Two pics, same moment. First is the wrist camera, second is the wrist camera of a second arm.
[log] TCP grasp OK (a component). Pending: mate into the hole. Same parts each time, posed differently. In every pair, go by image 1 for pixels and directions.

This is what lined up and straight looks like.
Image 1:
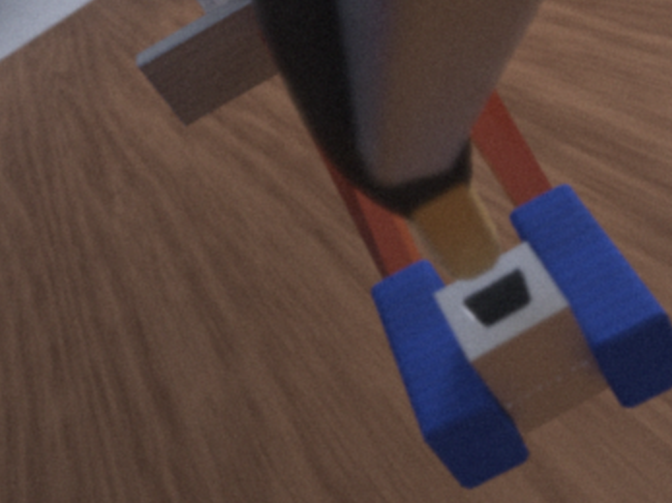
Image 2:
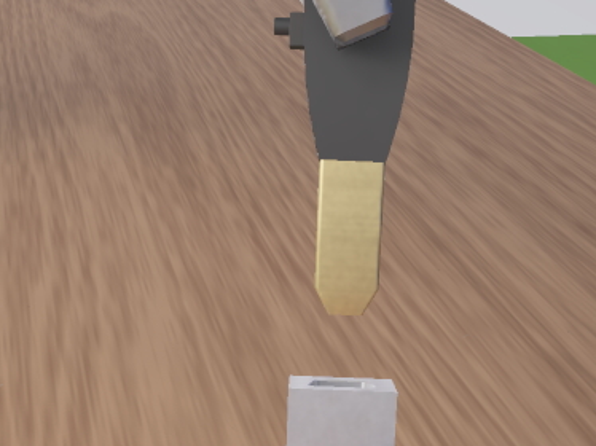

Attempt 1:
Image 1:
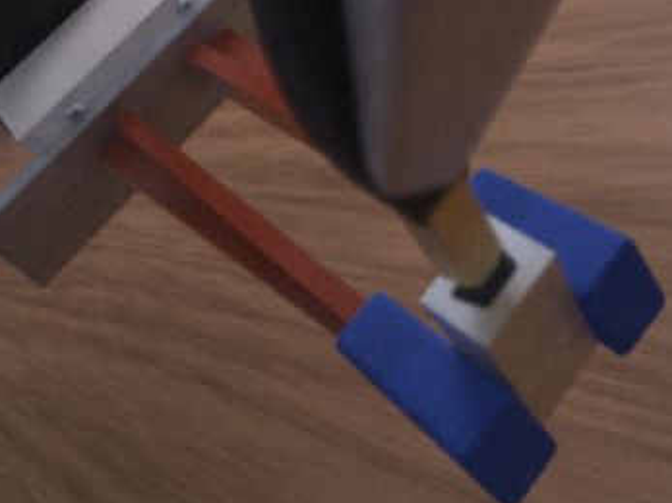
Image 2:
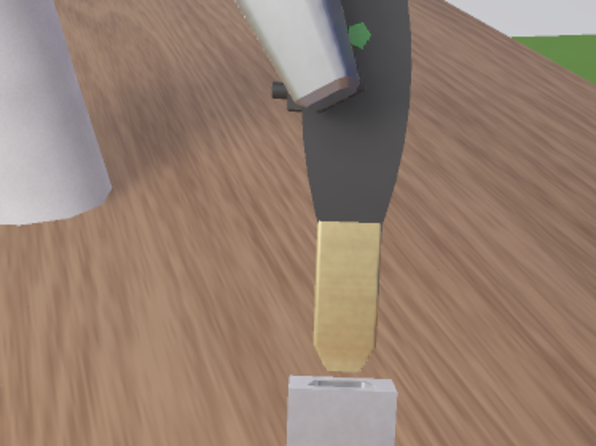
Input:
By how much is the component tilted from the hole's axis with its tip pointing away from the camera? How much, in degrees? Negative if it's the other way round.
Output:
0
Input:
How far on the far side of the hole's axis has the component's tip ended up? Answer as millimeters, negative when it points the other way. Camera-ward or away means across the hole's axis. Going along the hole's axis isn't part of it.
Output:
0.0

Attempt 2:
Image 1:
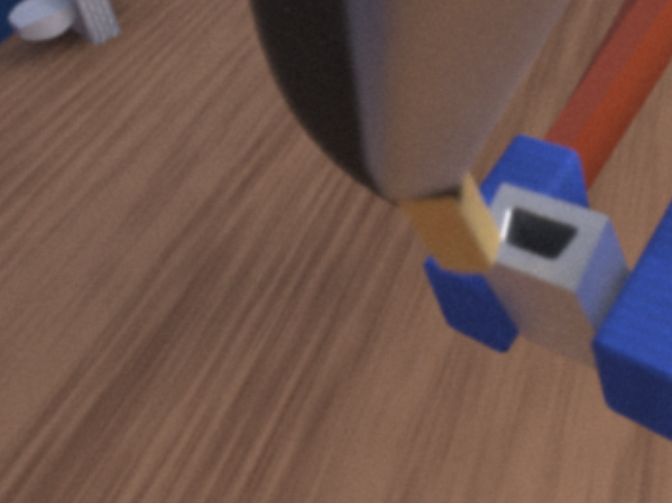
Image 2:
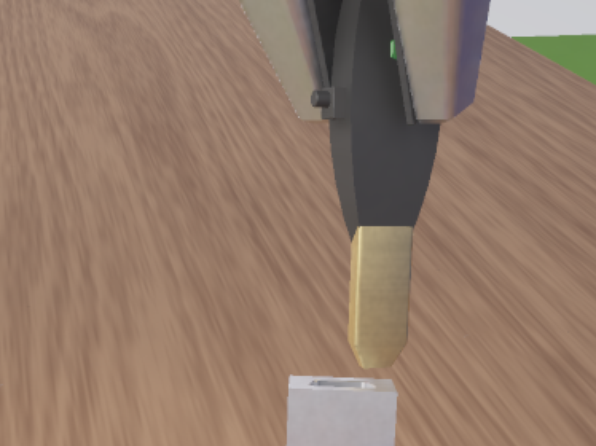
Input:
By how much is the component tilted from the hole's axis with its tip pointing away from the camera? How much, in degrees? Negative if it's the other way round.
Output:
0
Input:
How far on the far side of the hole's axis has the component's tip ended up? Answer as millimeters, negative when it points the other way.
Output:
-0.6
